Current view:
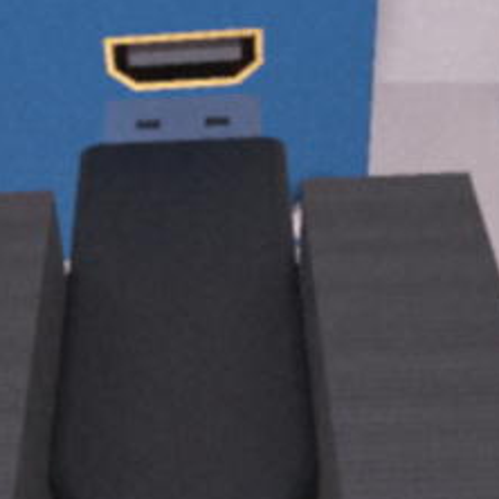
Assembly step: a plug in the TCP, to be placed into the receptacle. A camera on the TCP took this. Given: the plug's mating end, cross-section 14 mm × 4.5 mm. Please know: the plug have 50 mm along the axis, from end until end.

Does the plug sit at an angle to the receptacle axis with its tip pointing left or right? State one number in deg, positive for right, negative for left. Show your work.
Tip at (183, 115)
30 mm back along its center line: (184, 350)
If it were straight, that would be at (185, 338)
The difference has a component of 0.9 px left
At about 13.38 px/mm, that's 0.9 / 13.38 = 0.1 mm
Its rear end leans asin(0.1 / 30) = 0° that way
Final answer: 0
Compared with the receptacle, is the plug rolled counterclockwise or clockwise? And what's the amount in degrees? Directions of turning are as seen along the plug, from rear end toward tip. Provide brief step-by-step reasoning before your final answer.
Across its tip, its midline runs from (109, 119) to (259, 112)
Matched to the receptacle, that would run from (109, 120) to (258, 111)
So it's rolled about 1° clockwise
Final answer: clockwise, 1°
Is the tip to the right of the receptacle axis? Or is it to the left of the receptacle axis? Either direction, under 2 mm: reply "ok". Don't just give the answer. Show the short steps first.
Tip at (183, 115), receptacle at (184, 60)
Gap along the axis ≈ 9.9 mm
Pushed straight in, it lands at (183, 60)
Its miss has a component of 1.0 px left
Scale that way ≈ 10.02 px/mm
Offset = 1.0 / 10.02 = 0.1 mm
Final answer: ok
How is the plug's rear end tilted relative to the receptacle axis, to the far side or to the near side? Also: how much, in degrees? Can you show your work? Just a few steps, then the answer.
If it were straight, the plug would be seen about 33° from end-on
It's seen about 35° from end-on
Its rear end leans 35 - 33 = 2° to the far side, so its tip points to the near side
Final answer: far side, 2°
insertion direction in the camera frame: [0.02, -0.68, 0.73]
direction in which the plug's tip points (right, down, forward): [0.02, -0.71, 0.70]
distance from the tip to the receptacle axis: 0.1 mm
